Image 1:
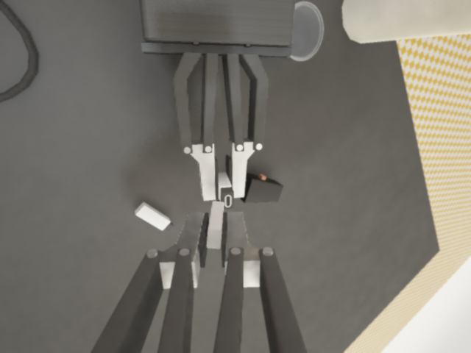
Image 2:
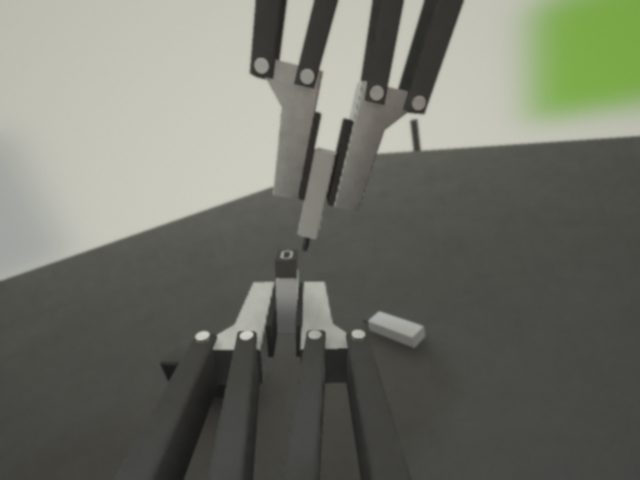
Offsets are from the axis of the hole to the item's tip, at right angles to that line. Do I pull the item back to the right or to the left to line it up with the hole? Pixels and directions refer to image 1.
right

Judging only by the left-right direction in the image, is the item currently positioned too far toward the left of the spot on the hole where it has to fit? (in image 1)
Yes

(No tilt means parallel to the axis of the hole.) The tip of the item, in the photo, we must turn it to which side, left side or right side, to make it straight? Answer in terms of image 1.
left

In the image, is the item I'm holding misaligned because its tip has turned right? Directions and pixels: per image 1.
Yes

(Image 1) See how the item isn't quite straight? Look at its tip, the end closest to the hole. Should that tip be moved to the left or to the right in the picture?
Left

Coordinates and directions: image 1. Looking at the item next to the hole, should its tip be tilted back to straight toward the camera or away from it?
Its tip should be tilted back toward the camera.

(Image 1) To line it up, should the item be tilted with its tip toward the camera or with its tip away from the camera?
Tilt it 8° with its tip toward the camera.

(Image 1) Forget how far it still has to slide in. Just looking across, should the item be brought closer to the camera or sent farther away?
farther away
